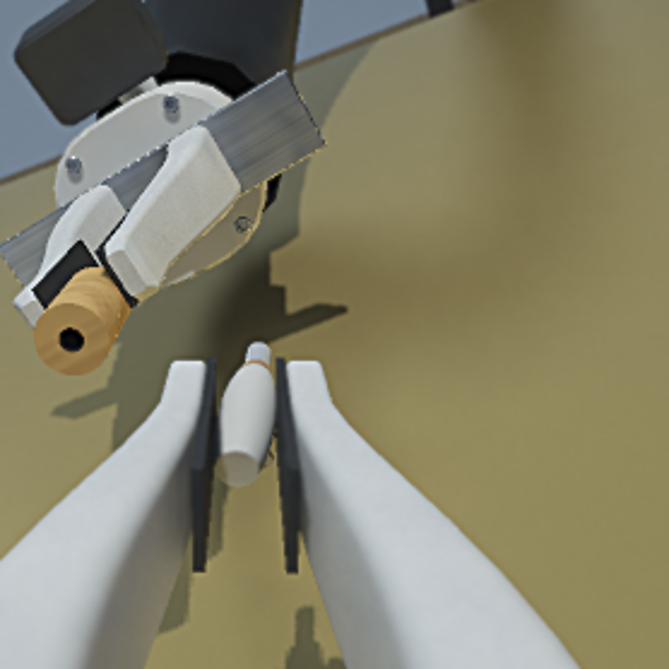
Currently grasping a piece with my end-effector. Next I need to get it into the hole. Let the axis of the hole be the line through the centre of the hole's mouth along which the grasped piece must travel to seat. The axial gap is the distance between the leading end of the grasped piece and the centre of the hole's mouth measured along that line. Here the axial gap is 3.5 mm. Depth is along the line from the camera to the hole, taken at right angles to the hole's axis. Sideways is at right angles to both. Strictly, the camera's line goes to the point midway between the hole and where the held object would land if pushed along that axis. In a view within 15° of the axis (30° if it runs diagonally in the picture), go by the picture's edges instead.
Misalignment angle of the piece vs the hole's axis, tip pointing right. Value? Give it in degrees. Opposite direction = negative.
+1
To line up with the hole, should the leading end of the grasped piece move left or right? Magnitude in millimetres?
29.8 mm left
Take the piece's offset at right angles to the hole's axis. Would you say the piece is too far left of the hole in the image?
No
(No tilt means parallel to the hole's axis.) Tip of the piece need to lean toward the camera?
No
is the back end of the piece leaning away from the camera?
yes
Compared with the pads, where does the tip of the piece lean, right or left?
right
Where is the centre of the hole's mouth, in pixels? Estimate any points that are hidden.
x=71, y=340
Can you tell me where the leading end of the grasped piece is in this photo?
x=259, y=352
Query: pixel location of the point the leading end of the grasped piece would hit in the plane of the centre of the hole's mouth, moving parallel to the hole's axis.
x=259, y=345
